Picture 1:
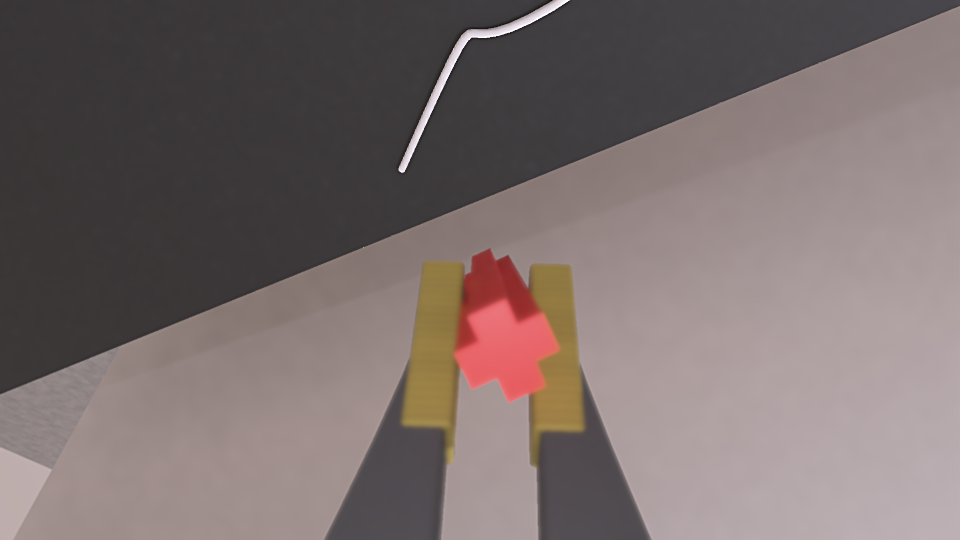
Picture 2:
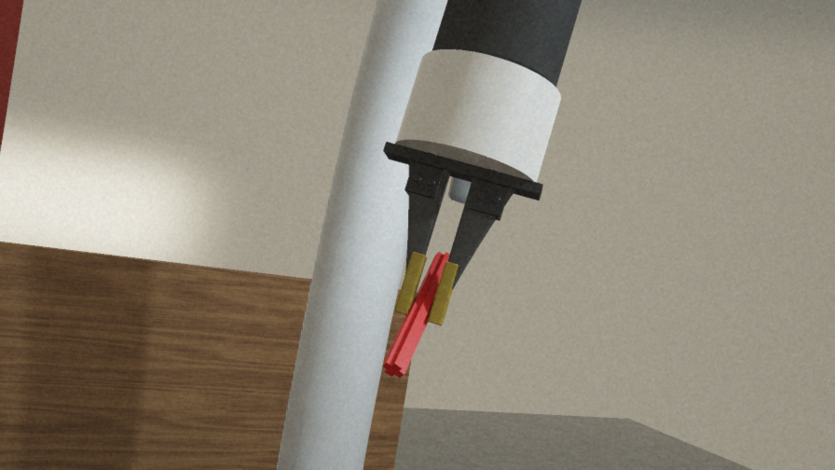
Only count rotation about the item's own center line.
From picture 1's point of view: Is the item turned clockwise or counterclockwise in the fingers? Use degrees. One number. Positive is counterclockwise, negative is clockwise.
26

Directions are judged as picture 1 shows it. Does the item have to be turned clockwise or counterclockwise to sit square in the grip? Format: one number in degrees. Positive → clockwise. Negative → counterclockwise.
26
